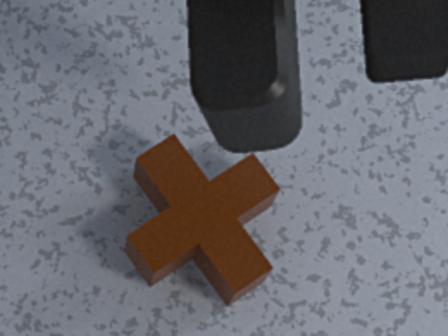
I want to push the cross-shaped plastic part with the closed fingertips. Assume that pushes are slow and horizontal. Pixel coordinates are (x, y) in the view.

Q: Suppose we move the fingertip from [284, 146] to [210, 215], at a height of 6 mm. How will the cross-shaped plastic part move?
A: It slides along with almost no turn.
